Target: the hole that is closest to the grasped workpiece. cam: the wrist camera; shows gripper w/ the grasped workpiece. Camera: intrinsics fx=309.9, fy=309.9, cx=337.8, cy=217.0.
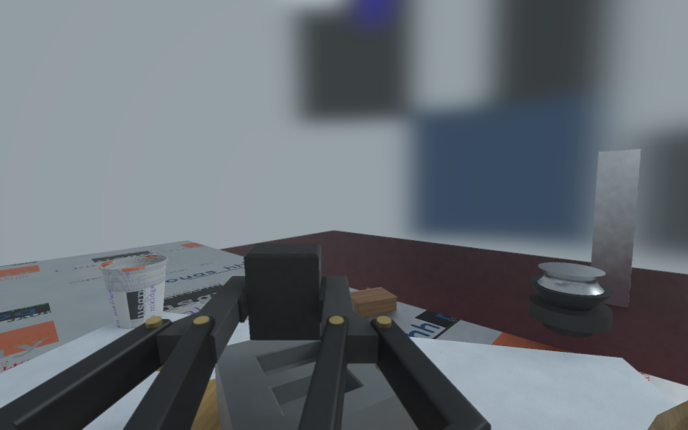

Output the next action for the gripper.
Tilt the grasped workpiece's top 8 deg away from the viewer, pivoting on its leading end. Roll it 28 deg anticlockwise, as seen from its top. Move the grasped workpiece 3 mm to the right and 5 mm away from the viewer. Then push it straight in.
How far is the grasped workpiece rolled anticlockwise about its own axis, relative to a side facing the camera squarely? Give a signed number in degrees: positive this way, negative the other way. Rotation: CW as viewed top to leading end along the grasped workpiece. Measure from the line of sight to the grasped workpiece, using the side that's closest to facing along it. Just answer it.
-10
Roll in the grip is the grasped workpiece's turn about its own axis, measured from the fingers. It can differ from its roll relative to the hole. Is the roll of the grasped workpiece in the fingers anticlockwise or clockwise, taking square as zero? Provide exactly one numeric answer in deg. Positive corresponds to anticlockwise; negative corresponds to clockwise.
0
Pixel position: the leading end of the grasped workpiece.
[287, 331]
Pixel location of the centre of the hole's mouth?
[294, 355]
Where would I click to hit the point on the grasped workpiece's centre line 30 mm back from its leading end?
[285, 267]
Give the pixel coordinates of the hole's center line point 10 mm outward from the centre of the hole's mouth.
[294, 334]
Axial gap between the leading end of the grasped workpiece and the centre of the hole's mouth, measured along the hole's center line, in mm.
14 mm
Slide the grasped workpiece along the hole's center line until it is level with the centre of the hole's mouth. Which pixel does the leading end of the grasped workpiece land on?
[289, 362]
